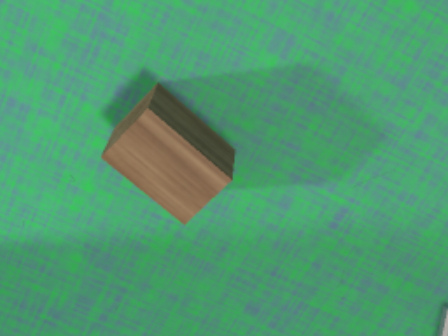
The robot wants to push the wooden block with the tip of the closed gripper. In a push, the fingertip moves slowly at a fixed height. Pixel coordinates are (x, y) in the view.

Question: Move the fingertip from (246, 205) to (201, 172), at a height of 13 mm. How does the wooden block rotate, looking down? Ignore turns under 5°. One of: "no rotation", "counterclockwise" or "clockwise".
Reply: no rotation
